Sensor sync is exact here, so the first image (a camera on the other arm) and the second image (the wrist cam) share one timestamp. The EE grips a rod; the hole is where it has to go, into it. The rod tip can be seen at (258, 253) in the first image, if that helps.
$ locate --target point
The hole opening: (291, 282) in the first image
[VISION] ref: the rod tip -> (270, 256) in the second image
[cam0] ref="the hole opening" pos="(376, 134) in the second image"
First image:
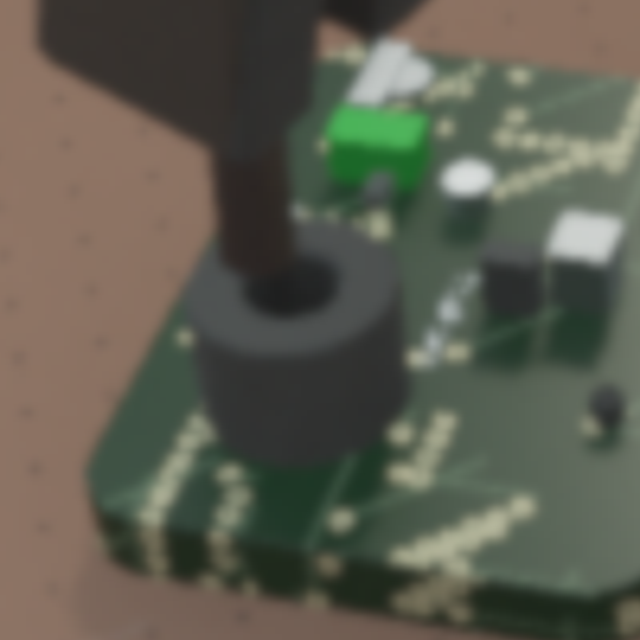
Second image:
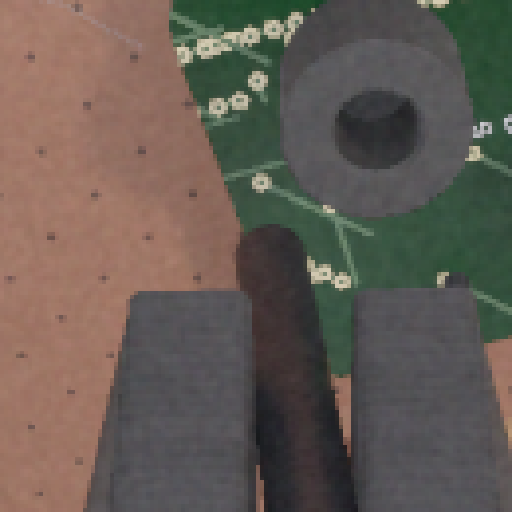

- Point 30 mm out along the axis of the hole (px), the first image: (255, 14)
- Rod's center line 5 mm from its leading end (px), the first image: (253, 205)
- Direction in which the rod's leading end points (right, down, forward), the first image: [-0.02, 0.69, 0.72]
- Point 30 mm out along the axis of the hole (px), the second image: (394, 291)
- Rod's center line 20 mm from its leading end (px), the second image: (289, 371)
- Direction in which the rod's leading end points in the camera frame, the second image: [-0.10, -0.57, 0.82]
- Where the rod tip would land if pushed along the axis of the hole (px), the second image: (271, 188)
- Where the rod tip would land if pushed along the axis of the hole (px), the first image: (275, 374)
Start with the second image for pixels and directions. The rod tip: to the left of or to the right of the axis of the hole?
Left
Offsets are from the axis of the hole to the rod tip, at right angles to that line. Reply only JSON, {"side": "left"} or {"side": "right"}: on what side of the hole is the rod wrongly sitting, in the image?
{"side": "left"}
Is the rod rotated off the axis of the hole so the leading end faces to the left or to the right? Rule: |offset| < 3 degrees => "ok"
Left
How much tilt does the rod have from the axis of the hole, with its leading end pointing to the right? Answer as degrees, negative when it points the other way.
-5
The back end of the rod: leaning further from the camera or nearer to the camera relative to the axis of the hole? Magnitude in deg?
1 degree nearer
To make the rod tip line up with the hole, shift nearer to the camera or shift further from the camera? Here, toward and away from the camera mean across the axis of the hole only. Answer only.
Nearer
